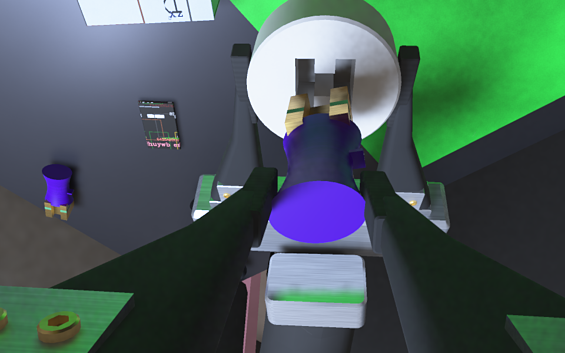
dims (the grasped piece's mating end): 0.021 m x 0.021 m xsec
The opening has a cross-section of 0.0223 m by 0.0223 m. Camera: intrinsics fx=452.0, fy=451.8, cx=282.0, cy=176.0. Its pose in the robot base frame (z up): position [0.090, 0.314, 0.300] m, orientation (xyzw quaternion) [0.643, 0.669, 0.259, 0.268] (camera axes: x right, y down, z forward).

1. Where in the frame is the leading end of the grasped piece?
[323, 115]
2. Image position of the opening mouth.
[324, 85]
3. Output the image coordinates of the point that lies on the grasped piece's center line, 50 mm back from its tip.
[318, 192]
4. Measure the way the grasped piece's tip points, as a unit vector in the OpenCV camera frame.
[0.11, -0.55, 0.83]
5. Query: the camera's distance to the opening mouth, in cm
17.8 cm
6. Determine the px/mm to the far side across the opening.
2.2
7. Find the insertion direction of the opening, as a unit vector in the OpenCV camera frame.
[0.08, -0.69, 0.72]
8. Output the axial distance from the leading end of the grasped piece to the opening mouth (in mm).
10.2 mm
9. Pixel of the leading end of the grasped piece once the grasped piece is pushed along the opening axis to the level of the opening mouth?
[324, 100]
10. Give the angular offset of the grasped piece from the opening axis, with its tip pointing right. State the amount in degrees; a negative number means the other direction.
1
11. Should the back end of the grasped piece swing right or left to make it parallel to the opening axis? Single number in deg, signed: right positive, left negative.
1
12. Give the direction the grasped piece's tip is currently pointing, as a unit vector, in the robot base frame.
[0.17, 0.09, -0.98]
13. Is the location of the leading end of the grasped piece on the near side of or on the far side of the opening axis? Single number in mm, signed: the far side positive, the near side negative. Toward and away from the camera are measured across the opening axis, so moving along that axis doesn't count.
7.0
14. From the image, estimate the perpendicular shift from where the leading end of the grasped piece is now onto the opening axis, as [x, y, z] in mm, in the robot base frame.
[-7.0, -0.7, 0.0]
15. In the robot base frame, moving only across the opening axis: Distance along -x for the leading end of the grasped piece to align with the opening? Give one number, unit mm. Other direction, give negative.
7.0
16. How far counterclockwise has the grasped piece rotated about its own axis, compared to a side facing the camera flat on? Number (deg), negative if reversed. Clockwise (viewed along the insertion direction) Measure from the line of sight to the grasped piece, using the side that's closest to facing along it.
14
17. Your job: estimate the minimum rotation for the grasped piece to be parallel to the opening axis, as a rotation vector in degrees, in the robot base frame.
[-2, 10, 1]
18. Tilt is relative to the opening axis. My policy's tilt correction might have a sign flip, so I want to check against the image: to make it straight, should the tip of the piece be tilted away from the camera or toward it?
The tip should be tilted toward the camera.
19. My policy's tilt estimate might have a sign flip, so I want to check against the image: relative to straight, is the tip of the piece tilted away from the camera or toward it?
The tip is tilted away from the camera.
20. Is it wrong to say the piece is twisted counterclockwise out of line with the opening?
No
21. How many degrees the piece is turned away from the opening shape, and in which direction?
13° counterclockwise
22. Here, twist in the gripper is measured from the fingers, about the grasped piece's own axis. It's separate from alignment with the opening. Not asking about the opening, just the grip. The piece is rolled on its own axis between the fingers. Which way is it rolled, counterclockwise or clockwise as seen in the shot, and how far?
Counterclockwise, 13°
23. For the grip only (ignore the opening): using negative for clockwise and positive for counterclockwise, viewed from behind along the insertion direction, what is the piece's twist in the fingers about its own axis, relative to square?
13°
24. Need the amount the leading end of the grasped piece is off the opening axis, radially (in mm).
7.0 mm
